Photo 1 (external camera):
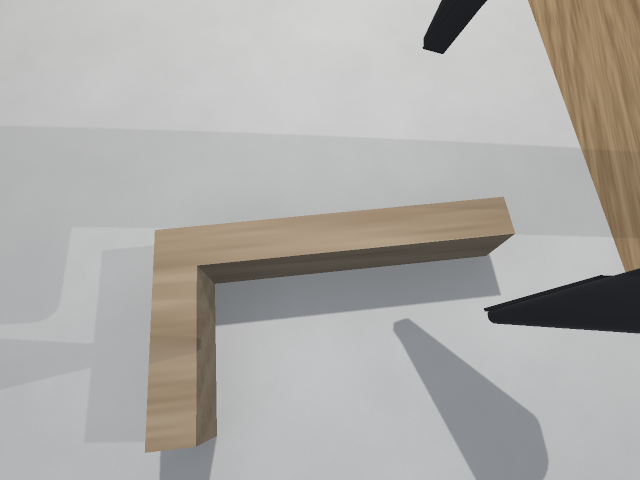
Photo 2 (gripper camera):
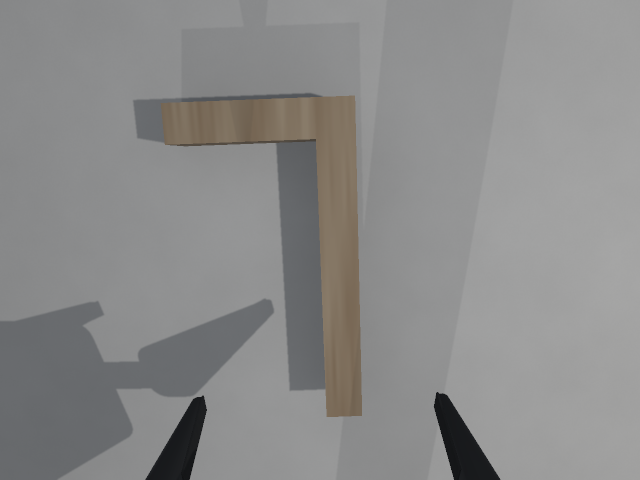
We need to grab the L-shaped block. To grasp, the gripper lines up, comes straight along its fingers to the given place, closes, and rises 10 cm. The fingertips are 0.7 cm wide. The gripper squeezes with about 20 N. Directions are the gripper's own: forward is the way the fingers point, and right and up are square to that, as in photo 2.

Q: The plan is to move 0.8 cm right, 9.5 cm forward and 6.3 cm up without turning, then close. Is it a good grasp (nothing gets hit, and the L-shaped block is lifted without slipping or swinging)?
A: No.

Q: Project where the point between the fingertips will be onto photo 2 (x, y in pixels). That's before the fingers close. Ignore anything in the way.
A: (334, 124)
